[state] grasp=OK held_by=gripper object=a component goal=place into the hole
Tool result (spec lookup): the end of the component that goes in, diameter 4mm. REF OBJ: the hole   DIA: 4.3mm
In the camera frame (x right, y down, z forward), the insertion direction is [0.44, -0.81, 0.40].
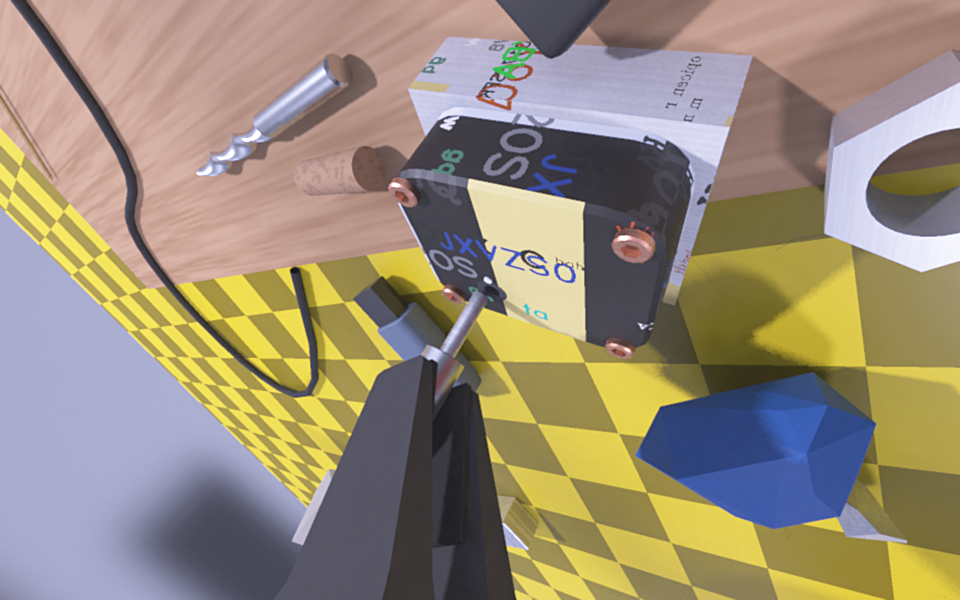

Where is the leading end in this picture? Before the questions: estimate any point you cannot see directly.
[482, 293]
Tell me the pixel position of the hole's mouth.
[492, 290]
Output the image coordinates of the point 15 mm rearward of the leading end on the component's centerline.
[451, 345]
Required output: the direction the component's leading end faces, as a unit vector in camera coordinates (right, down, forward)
[0.49, -0.83, 0.26]
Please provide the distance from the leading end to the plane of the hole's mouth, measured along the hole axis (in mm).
1.0 mm
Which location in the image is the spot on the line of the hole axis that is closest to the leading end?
[490, 293]
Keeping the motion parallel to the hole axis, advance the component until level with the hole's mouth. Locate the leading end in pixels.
[484, 290]
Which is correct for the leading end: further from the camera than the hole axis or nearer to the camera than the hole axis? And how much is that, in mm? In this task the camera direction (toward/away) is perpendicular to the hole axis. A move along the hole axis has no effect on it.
Further, 2.0 mm
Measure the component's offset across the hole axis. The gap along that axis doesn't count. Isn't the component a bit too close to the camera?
No
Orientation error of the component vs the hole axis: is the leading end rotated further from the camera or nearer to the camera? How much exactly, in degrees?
Nearer, 9°
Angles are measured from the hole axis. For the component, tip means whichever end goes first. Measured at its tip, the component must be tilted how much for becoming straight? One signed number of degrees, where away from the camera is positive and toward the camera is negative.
+9°
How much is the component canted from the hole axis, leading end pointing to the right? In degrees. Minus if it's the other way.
2
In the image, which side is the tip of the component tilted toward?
Right
